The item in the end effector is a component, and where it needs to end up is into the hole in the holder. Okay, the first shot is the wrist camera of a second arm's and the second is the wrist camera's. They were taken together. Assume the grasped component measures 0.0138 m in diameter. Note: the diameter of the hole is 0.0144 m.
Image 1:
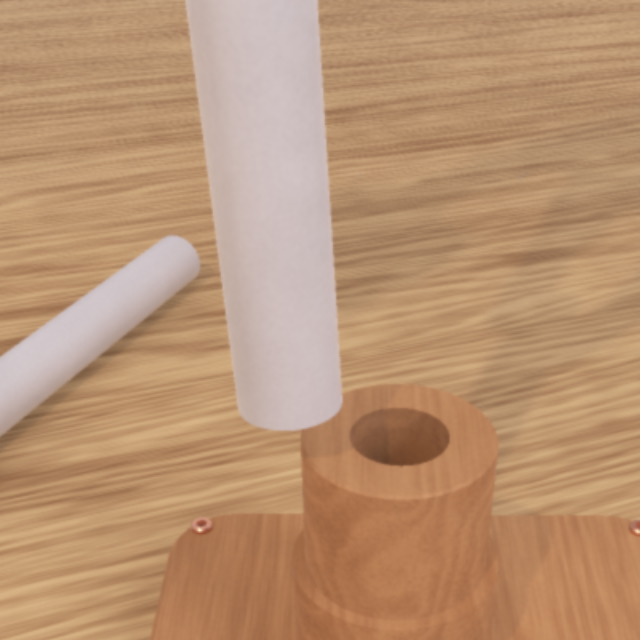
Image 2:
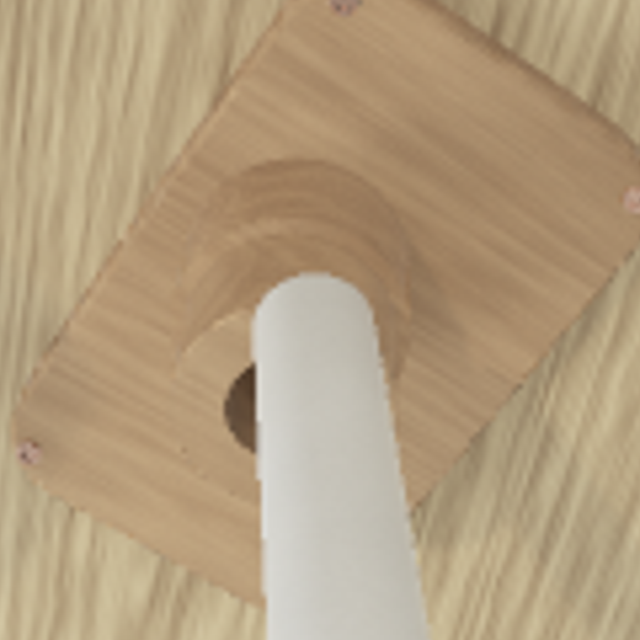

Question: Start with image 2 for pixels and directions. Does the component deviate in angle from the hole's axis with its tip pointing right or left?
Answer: Left

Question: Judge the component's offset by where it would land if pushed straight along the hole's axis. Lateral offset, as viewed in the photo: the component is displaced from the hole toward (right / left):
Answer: Right

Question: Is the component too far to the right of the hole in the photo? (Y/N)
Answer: Y

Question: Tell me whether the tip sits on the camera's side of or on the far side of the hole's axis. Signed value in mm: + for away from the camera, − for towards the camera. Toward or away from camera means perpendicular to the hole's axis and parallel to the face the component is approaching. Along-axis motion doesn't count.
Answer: -15.6

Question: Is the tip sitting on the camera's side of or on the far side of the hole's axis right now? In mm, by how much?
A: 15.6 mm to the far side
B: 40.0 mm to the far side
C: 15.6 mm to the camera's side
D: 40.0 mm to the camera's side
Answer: C
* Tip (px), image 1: [290, 403]
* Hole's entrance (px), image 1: [399, 435]
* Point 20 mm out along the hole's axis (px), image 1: [403, 311]
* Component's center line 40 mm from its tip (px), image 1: [260, 92]
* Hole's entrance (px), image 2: [283, 410]
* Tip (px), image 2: [313, 329]
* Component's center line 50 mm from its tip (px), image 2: [339, 560]
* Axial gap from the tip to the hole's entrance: 8.8 mm
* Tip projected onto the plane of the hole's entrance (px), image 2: [315, 297]
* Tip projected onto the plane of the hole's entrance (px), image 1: [292, 456]

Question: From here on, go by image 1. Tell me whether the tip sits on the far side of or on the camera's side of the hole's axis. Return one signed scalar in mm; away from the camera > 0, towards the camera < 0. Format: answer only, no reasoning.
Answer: -4.9
